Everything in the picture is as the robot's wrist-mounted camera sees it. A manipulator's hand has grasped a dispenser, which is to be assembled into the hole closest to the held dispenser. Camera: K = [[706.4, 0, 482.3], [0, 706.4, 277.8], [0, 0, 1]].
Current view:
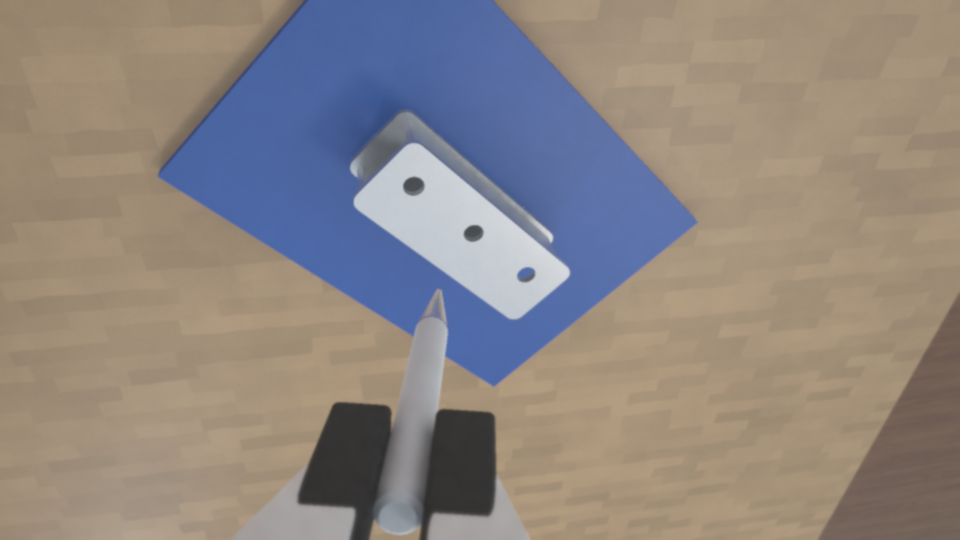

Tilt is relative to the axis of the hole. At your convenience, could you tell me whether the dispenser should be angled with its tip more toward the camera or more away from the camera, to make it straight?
Toward
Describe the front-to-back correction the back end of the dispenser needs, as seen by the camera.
Leaning away from the camera
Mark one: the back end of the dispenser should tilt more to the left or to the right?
right
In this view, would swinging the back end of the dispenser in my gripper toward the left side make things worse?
Yes
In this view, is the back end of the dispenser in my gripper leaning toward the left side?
Yes
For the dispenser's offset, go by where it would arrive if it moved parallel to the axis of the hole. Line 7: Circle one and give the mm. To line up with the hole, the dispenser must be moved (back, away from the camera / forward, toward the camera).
Back, away from the camera, 9 mm
